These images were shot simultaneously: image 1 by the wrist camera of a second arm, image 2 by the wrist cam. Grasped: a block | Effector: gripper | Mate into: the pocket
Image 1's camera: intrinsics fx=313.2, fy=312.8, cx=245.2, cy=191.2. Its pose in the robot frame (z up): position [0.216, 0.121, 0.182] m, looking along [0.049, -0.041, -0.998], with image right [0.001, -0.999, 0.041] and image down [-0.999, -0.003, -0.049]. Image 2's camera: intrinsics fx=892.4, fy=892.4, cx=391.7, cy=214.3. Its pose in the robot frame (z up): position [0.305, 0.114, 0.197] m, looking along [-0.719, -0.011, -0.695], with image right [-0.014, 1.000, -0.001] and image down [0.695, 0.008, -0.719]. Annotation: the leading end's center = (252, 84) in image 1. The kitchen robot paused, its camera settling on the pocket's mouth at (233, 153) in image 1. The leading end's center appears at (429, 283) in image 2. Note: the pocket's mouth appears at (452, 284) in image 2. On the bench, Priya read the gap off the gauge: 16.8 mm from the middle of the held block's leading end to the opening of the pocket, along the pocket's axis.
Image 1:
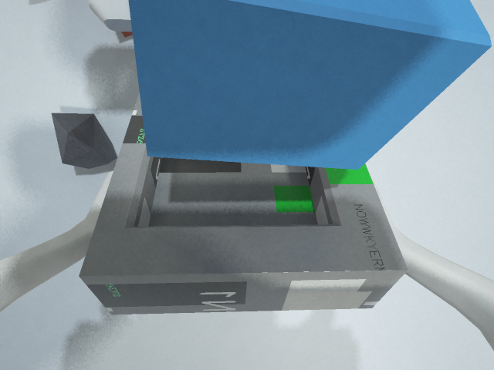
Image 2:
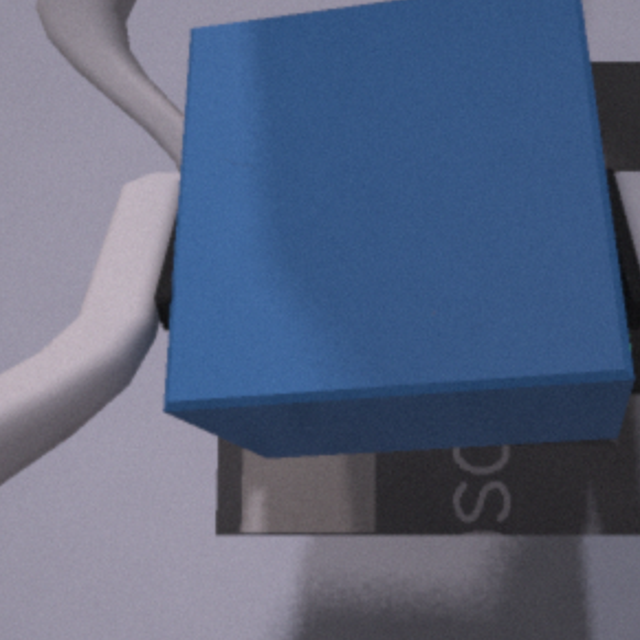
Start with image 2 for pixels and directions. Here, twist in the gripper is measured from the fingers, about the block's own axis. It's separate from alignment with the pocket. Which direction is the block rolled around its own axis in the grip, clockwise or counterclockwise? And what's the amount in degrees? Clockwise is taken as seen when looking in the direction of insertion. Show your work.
Across its leading end, its midline runs from (278, 296) to (589, 269)
Square in the fingers, that would run from (278, 292) to (590, 273)
So it's rolled about 2° counterclockwise
So: Counterclockwise, 2°
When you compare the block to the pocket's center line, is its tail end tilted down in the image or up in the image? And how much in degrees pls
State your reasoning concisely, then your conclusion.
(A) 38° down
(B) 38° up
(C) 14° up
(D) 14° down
Leading end at (429, 283)
20 mm back along its center line: (397, 212)
If it were straight, that would be at (436, 266)
The difference has a component of 55.7 px up in the image
At about 11.18 px/mm, that's 55.7 / 11.18 = 5.0 mm
Its tail end leans asin(5.0 / 20) = 14° that way, so its leading end points down in the image
So: C
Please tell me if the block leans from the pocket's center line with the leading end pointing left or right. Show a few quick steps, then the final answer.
Leading end at (429, 283)
20 mm back along its center line: (397, 212)
If it were straight, that would be at (436, 266)
The difference has a component of 39.0 px left
At about 11.26 px/mm, that's 39.0 / 11.26 = 3.5 mm
Its tail end leans asin(3.5 / 20) = 10° that way, so its leading end points right
So: Right
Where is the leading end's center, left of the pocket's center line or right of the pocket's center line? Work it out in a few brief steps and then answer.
Leading end at (429, 283), pocket at (452, 284)
Gap along the axis ≈ 16.8 mm
Pushed straight in, it lands at (425, 292)
Its miss has a component of 27.5 px left
Scale that way ≈ 7.77 px/mm
Offset = 27.5 / 7.77 = 3.5 mm
So: Left
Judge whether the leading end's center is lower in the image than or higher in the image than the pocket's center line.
Lower
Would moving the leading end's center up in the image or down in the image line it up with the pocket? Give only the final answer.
Up
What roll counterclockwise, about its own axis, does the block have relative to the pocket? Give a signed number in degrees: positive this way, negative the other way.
+3
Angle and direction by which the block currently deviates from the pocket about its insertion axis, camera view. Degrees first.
3° counterclockwise
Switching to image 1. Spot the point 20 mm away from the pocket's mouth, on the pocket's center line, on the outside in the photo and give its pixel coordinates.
(234, 71)
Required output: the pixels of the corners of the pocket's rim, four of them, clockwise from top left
(160, 104), (303, 105), (334, 221), (132, 223)
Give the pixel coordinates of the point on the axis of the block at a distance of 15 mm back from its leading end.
(276, 11)
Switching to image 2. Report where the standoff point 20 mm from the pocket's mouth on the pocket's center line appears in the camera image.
(463, 270)
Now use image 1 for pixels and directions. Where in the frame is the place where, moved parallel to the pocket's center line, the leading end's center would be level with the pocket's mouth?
(249, 150)
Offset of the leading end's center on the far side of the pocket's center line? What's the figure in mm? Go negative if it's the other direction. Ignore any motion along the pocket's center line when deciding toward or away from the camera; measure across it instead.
+1.3
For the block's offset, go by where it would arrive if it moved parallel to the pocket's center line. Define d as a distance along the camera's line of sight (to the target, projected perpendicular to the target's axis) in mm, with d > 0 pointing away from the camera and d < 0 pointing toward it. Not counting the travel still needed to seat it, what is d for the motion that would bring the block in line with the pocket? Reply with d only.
-1.3
